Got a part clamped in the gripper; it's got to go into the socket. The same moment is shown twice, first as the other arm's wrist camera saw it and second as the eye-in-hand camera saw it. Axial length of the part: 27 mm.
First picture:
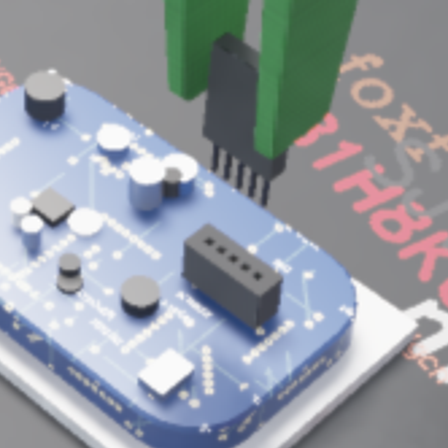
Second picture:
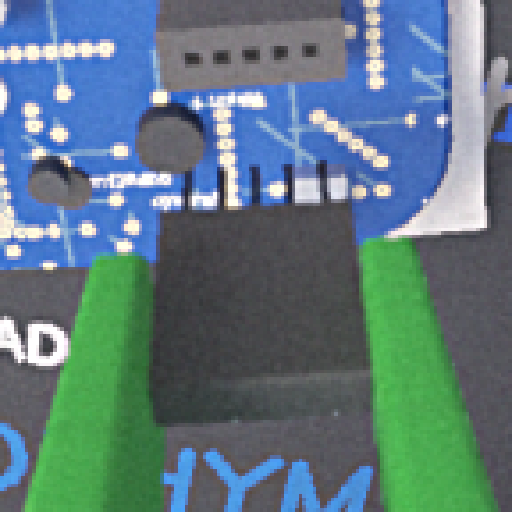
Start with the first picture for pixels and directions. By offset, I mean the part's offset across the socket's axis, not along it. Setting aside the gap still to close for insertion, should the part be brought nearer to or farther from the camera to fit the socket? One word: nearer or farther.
farther
